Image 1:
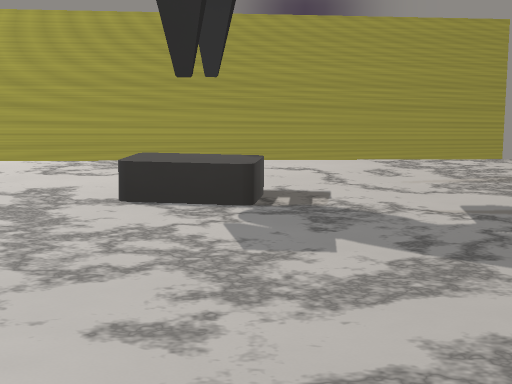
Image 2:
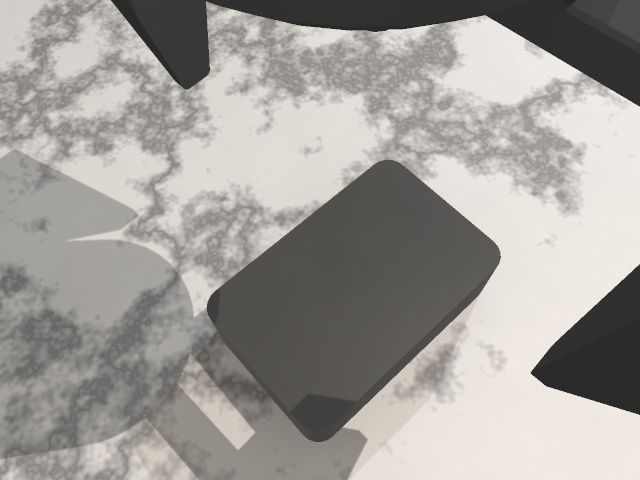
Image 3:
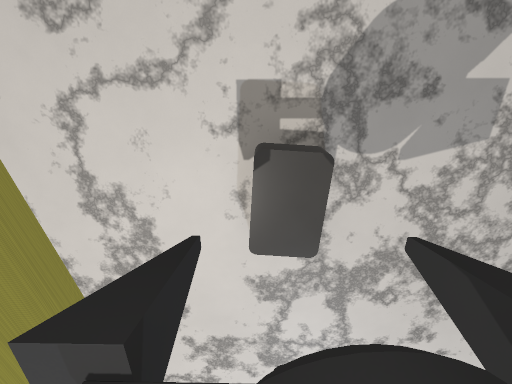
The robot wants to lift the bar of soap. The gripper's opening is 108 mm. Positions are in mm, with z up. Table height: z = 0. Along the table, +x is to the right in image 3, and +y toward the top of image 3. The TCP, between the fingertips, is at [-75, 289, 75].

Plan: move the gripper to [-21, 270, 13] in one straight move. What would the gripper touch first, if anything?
The bar of soap

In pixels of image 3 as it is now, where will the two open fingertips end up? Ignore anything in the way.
[288, 219] and [425, 220]

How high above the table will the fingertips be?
13 mm

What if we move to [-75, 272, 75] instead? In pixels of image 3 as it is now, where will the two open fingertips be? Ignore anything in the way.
[203, 267] and [398, 269]

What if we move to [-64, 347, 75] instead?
[215, 131] and [462, 130]

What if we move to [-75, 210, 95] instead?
[204, 379] and [394, 383]

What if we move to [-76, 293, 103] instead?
[182, 271] and [444, 274]
